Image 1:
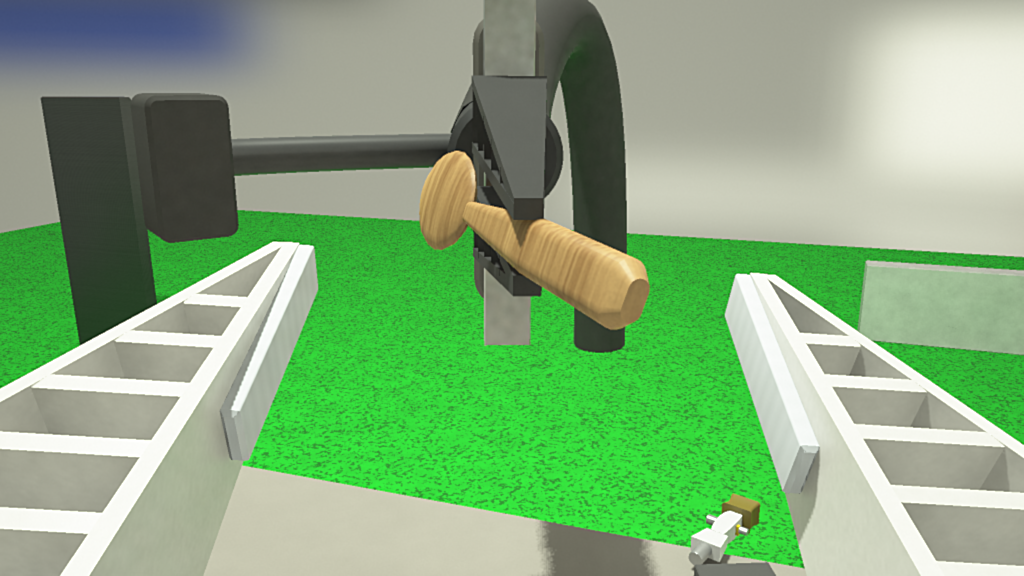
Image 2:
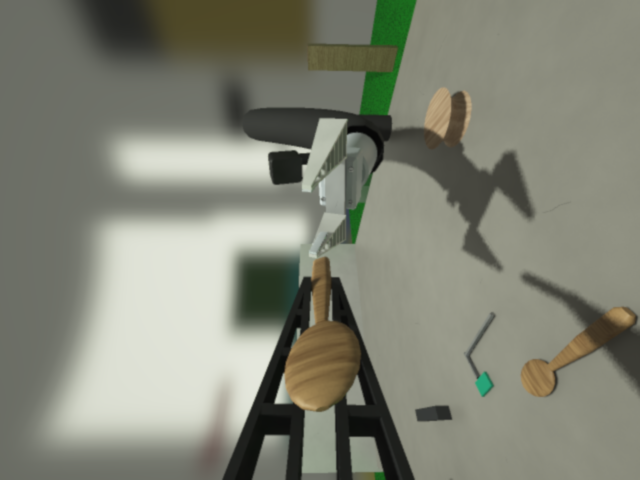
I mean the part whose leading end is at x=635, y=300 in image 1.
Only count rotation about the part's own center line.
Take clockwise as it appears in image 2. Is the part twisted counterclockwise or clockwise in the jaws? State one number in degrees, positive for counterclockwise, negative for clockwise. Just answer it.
19

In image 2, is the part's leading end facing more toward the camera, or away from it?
away
